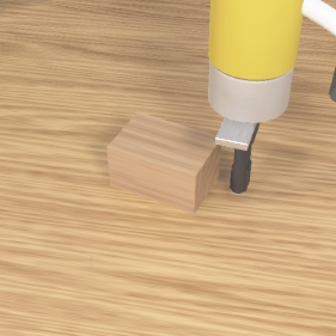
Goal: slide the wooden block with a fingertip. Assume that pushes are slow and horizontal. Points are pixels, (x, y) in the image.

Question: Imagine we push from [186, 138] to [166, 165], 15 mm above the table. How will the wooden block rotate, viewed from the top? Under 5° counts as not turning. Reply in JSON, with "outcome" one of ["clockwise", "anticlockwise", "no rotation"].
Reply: {"outcome": "no rotation"}
